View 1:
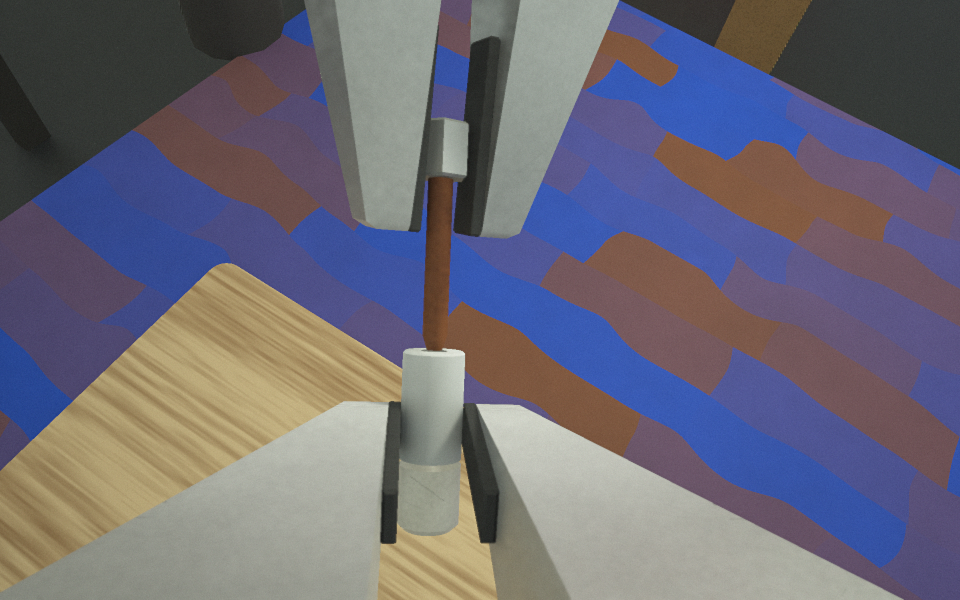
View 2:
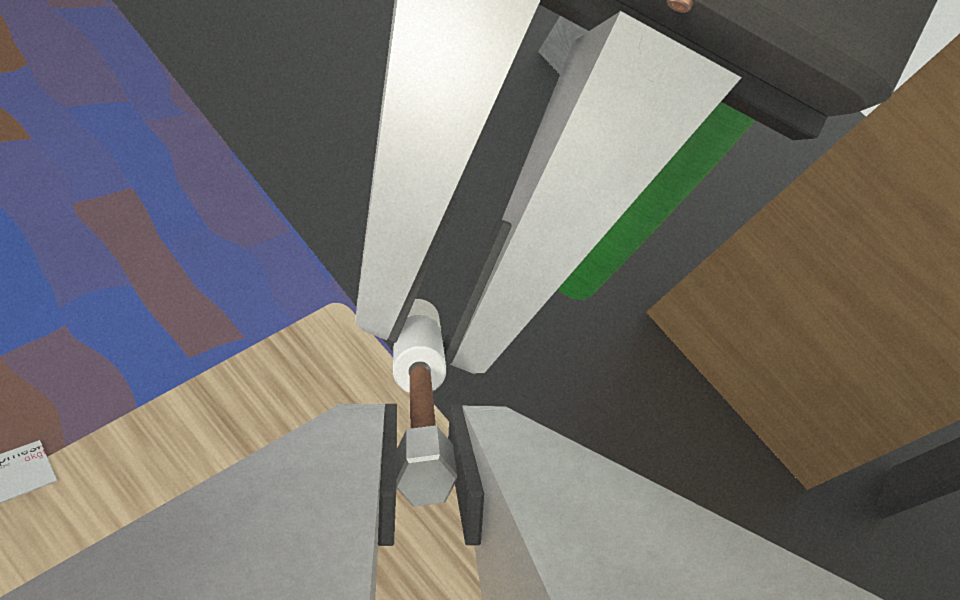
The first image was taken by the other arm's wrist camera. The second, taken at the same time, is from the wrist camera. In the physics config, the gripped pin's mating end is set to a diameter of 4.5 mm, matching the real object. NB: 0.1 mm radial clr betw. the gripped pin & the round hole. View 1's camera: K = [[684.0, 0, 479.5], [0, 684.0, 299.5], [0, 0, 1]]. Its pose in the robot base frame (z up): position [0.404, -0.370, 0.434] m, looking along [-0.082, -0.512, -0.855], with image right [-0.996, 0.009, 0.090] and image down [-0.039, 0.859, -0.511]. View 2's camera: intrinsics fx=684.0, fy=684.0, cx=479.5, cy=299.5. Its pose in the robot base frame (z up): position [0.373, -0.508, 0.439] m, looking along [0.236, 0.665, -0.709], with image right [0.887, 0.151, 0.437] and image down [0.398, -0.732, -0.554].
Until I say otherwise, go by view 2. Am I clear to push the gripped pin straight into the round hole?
Yes. It's lined up and straight, so push it straight in.
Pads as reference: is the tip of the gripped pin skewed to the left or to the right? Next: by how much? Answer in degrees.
0.1° left
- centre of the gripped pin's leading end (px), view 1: x=434, y=350
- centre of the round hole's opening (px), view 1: x=434, y=350
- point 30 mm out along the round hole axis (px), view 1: x=440, y=183
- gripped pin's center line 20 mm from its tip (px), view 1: x=438, y=238
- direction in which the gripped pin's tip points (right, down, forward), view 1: [-0.04, 1.00, 0.02]
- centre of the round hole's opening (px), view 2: x=419, y=371
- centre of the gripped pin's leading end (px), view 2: x=419, y=371
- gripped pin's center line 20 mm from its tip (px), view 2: x=422, y=417
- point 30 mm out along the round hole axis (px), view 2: x=423, y=446
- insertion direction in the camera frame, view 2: [-0.11, -0.32, 0.94]
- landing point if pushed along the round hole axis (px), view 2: x=419, y=371
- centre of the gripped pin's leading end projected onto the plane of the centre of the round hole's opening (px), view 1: x=434, y=350
